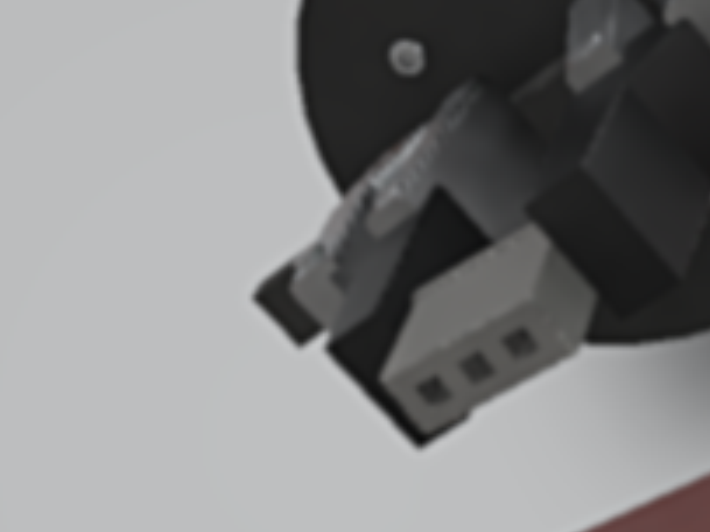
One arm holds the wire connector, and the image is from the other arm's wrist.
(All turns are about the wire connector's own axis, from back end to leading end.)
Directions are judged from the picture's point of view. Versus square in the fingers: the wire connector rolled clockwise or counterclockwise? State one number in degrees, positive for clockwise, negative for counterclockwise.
4
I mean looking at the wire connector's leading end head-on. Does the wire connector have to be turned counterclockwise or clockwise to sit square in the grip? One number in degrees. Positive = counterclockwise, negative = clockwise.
4
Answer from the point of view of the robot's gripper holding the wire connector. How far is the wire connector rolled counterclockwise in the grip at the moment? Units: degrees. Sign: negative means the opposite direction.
4
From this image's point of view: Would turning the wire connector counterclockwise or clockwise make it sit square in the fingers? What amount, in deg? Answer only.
counterclockwise, 4 degrees
